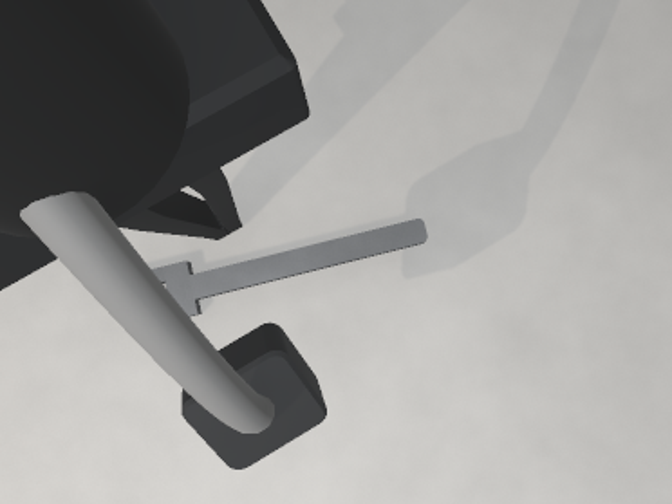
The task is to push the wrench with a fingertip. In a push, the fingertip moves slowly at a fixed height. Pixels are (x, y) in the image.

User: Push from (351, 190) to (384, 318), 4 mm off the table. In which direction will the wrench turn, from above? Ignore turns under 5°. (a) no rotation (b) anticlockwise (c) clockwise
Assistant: c
